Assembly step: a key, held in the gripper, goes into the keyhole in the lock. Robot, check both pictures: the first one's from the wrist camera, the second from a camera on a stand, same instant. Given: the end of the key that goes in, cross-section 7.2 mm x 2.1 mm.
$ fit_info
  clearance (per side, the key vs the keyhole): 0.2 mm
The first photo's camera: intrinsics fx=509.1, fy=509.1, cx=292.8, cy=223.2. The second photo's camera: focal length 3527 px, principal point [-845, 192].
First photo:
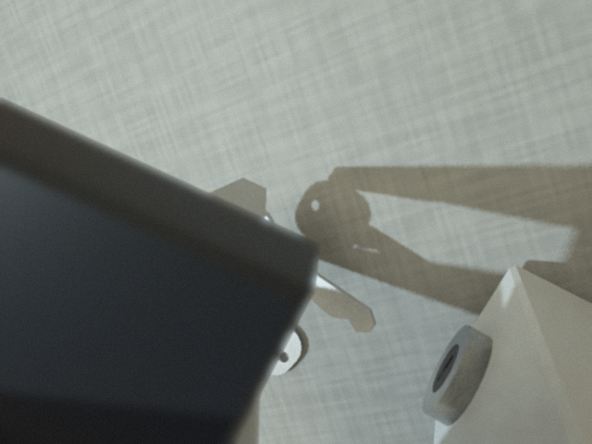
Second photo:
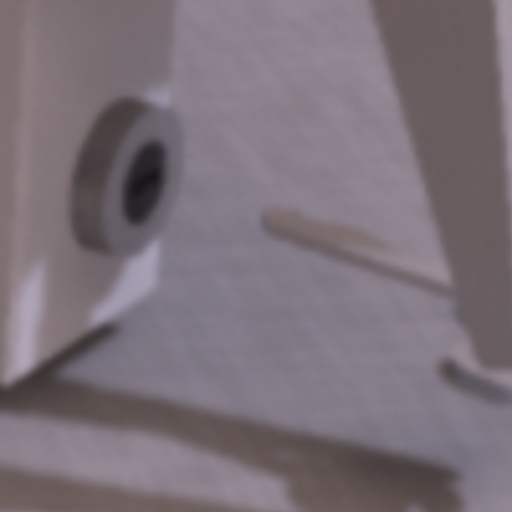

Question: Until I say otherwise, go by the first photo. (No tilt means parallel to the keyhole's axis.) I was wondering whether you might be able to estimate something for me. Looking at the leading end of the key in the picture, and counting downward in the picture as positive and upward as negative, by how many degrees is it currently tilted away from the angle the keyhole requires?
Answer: +5°
